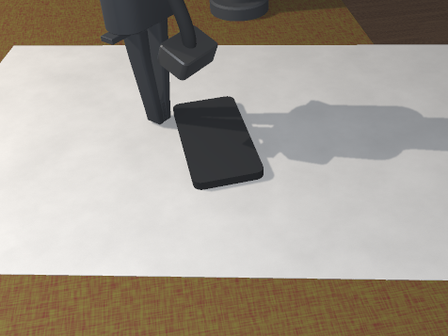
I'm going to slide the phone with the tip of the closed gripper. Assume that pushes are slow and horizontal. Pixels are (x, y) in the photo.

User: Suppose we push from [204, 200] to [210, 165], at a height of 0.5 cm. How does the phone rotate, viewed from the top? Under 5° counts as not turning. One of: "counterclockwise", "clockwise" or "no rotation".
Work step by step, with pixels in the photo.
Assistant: In the photo, it goes mostly up.
The center of mass is at [215, 138].
The push's line passes through the center of mass.
Pushing up, through the center of mass, slides it with almost no turn.
Answer: no rotation
